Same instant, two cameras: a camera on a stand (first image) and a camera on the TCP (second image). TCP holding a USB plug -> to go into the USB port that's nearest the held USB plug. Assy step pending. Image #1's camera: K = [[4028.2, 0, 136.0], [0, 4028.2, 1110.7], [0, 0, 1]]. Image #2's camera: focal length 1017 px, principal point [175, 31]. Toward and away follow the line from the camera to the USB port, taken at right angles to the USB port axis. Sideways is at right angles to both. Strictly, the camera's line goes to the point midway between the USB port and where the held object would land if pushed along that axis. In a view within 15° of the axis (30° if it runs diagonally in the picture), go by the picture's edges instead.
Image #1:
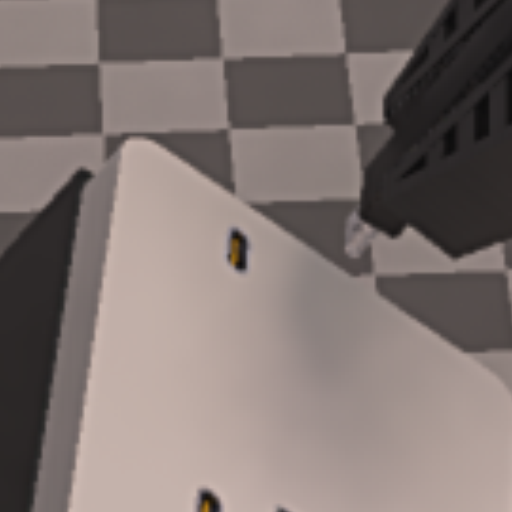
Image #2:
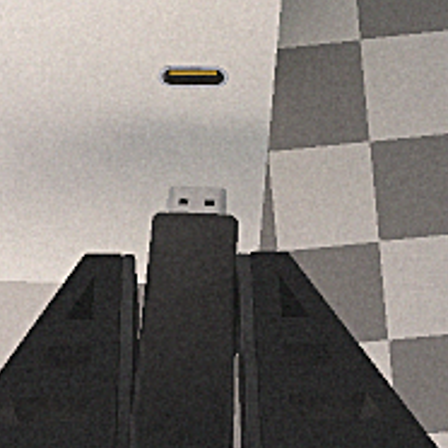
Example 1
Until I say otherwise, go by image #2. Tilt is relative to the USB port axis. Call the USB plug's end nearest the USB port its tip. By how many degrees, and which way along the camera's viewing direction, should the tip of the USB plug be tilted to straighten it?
5.6° toward the camera

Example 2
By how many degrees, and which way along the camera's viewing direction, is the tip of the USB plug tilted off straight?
5.6° away from the camera

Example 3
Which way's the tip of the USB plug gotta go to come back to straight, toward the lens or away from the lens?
Toward

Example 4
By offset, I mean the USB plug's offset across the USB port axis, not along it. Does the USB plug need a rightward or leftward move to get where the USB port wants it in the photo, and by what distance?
Leftward, 0.9 mm

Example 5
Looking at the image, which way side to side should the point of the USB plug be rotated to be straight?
Left

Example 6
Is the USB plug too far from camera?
Yes

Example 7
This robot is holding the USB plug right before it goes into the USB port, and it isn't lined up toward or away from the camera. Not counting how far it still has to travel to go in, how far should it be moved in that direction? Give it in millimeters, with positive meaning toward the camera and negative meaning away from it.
+11.6 mm

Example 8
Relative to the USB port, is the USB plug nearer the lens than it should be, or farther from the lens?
Farther
